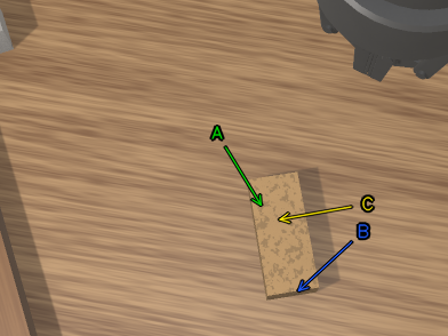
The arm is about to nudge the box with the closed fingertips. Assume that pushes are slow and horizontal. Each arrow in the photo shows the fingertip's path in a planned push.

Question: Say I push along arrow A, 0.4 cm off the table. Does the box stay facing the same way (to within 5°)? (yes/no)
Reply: yes
